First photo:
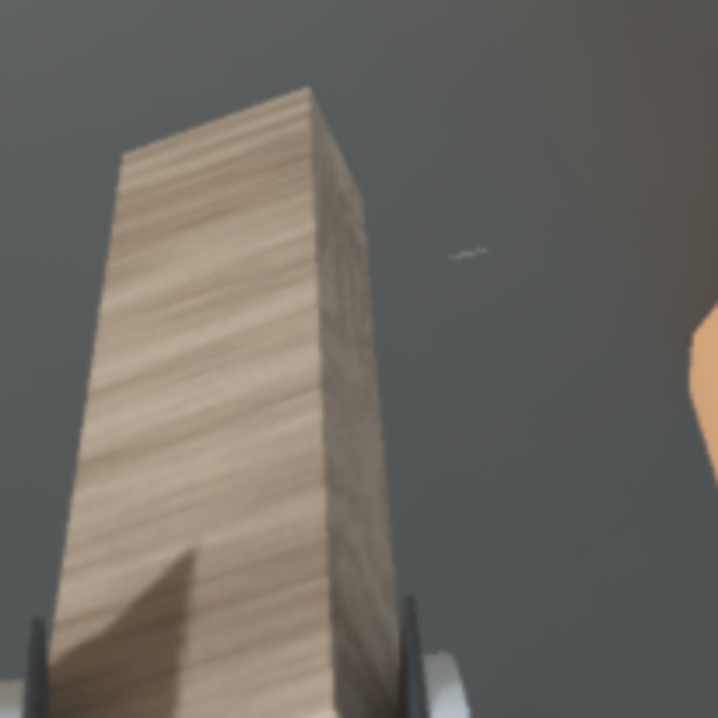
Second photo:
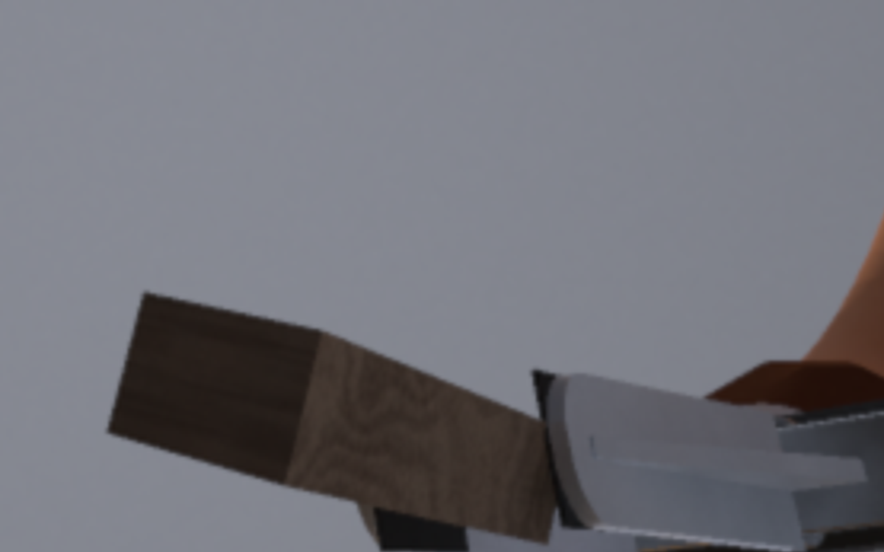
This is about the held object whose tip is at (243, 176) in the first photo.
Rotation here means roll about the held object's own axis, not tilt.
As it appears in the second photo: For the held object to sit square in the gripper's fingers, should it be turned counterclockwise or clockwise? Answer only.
counterclockwise
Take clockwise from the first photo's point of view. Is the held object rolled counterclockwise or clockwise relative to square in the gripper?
counterclockwise
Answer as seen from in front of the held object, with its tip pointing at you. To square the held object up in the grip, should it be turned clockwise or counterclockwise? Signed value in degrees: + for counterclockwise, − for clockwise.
22
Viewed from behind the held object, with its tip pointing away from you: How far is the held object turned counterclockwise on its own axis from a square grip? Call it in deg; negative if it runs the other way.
22
